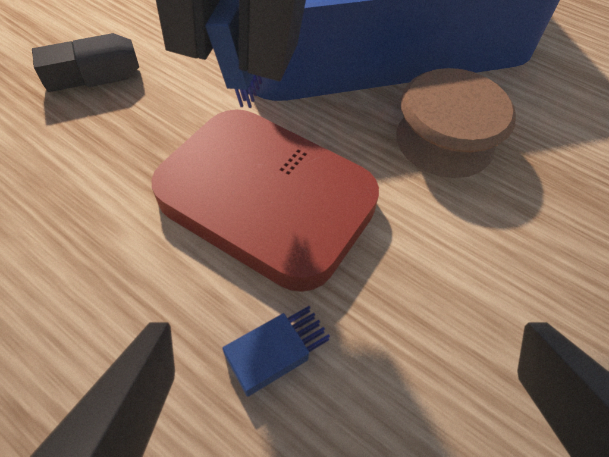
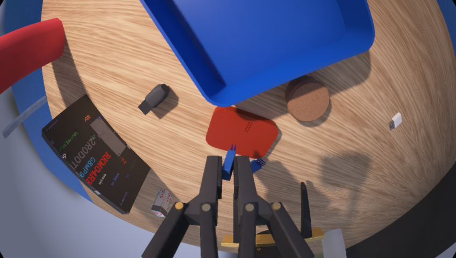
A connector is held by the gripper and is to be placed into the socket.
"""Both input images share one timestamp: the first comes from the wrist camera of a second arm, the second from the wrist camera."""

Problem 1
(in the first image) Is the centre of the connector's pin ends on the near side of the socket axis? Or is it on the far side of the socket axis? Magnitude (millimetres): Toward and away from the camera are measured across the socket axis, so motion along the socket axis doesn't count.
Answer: Far side, 0.9 mm
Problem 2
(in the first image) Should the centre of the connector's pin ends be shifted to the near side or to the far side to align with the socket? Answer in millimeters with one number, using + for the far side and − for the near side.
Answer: -0.9
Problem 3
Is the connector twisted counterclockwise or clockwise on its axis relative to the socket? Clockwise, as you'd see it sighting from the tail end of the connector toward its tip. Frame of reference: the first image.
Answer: Counterclockwise
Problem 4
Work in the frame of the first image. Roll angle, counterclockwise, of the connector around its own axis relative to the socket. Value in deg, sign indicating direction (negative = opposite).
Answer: +18
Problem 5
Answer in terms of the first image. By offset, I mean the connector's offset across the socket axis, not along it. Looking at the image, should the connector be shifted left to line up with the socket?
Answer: No
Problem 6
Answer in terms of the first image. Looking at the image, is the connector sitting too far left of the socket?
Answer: Yes
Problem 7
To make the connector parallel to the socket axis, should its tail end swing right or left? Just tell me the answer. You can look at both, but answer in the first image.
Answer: Right
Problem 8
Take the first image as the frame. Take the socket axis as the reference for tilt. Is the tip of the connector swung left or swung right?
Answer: It's swung right.
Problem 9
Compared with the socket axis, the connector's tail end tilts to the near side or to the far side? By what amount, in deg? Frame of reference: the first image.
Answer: 0°
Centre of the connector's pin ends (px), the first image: (251, 94)
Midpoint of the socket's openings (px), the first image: (293, 161)
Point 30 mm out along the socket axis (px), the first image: (294, 92)
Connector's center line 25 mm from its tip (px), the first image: (228, 16)
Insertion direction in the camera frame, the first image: [-0.03, 0.55, 0.83]
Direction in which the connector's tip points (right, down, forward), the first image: [0.13, 0.54, 0.83]
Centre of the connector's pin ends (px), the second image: (233, 149)
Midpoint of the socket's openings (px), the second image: (248, 127)
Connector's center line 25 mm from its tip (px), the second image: (226, 172)
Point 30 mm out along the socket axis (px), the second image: (248, 148)
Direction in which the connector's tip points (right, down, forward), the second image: [0.24, -0.61, 0.76]
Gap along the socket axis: 28.6 mm
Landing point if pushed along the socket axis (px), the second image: (235, 129)
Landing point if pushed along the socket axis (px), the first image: (256, 160)
